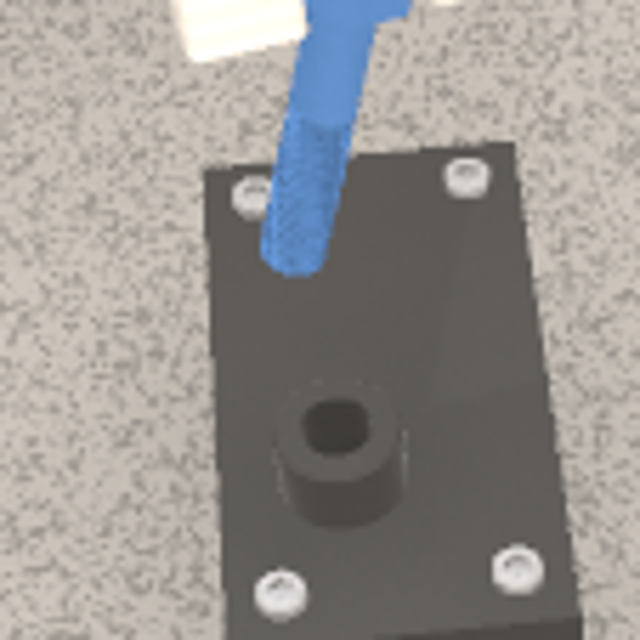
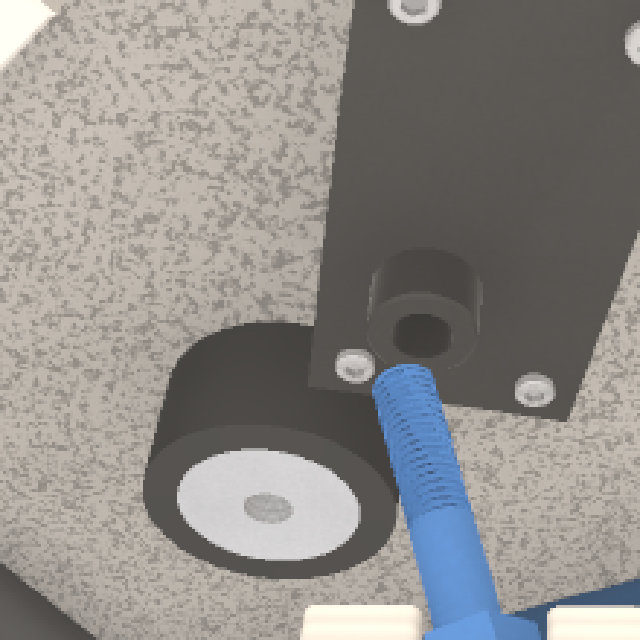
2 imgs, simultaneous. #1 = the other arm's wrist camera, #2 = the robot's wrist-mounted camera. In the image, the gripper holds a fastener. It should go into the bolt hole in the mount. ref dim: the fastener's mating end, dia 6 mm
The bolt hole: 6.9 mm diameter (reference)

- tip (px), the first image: (292, 253)
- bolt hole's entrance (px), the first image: (336, 427)
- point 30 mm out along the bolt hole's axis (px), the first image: (300, 197)
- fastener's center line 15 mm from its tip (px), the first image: (318, 125)
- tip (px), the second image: (403, 383)
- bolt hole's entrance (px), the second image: (422, 336)
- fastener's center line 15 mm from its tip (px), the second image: (436, 505)
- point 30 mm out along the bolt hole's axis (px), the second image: (401, 562)
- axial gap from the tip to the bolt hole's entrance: 14.9 mm
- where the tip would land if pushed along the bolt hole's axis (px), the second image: (414, 279)
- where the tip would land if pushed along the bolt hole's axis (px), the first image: (310, 362)
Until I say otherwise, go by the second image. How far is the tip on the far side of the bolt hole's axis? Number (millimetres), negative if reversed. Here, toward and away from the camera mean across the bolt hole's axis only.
-8.2
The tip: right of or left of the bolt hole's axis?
left
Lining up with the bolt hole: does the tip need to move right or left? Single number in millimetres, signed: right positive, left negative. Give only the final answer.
1.4
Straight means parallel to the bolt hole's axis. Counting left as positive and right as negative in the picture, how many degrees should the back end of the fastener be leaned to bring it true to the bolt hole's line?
15°
